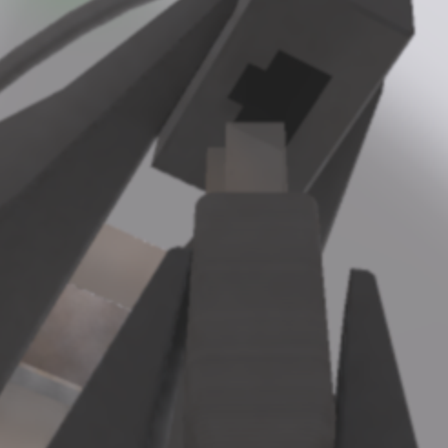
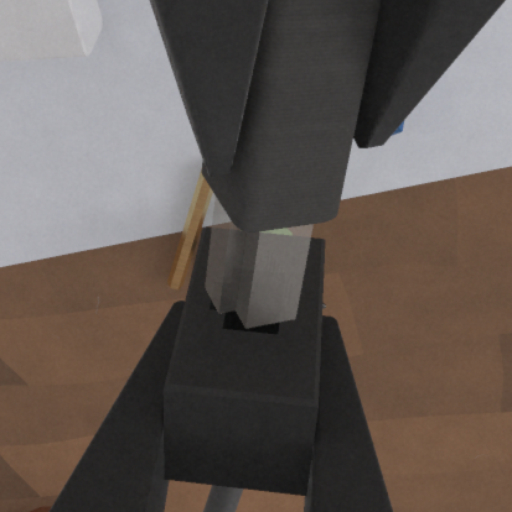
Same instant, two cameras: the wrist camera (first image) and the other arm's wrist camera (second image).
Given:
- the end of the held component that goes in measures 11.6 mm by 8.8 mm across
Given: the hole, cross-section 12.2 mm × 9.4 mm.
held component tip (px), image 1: (255, 163)
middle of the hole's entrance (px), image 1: (281, 101)
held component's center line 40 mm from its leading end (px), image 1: (258, 414)
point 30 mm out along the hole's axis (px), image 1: (265, 261)
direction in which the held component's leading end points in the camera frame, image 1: [-0.04, -0.50, 0.87]
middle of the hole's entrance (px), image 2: (254, 299)
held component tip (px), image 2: (252, 294)
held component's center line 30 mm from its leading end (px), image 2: (285, 80)
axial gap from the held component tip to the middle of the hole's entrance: 6 mm
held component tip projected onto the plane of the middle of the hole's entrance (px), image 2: (250, 329)
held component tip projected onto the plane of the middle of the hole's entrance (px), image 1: (258, 136)

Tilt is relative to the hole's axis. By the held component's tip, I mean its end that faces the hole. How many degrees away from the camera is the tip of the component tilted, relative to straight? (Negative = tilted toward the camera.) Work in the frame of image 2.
-2°

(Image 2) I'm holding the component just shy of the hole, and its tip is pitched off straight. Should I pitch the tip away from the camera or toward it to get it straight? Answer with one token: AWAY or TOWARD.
AWAY

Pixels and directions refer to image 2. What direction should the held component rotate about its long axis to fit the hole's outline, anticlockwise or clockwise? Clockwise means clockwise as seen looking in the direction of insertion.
clockwise

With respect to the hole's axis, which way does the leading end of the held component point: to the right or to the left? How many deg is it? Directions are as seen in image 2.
left, 4°

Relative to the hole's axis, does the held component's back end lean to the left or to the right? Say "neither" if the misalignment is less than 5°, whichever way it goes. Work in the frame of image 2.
neither

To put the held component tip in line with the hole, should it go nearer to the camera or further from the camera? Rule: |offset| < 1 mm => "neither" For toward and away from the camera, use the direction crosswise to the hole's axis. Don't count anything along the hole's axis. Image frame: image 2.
further

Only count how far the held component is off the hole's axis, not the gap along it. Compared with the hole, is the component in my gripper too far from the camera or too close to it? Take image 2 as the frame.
It's too close to the camera.

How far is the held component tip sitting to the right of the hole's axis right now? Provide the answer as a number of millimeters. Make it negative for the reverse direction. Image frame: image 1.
-2

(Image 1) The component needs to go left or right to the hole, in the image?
Right
